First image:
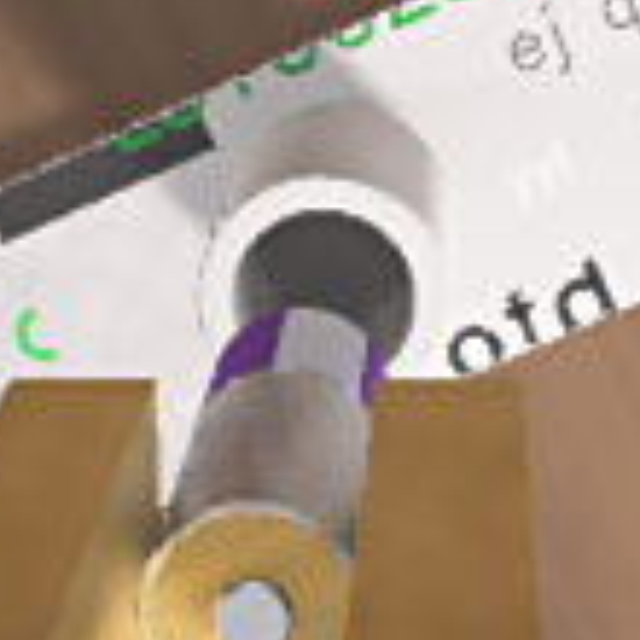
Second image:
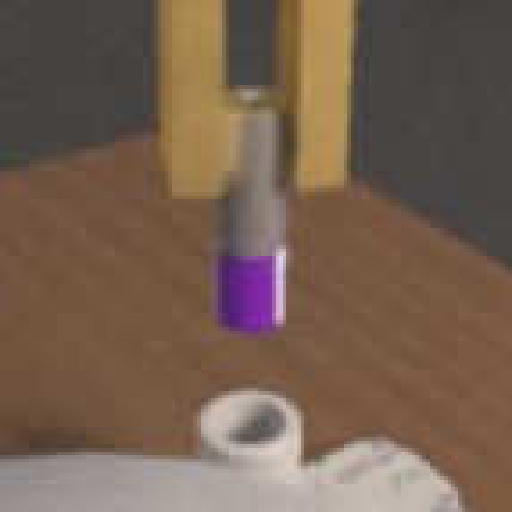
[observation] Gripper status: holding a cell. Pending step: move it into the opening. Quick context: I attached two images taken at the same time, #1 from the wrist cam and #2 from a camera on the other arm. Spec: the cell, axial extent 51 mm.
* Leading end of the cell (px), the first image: (300, 394)
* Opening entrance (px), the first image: (323, 300)
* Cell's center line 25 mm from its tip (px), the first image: (280, 490)
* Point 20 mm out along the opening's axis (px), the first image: (312, 358)
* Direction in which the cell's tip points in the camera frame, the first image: [0.00, -0.30, 0.96]
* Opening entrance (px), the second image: (249, 421)
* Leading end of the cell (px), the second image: (249, 315)
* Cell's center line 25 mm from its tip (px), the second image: (250, 212)
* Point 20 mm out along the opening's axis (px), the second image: (250, 346)
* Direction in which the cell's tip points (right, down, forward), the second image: [-0.05, 0.89, 0.46]
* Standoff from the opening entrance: 2.85 cm
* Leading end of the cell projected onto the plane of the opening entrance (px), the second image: (248, 423)
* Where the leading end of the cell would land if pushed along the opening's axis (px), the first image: (318, 307)
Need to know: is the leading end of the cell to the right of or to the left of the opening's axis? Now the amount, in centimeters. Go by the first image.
0.05 cm left
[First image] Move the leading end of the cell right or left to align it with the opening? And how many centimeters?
0.05 cm right
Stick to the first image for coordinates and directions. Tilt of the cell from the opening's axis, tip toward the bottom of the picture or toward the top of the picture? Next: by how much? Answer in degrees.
0.0 degrees
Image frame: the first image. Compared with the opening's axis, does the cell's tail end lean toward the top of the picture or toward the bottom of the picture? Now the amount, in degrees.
0.0 degrees
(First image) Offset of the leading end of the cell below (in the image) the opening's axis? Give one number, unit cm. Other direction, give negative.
0.07
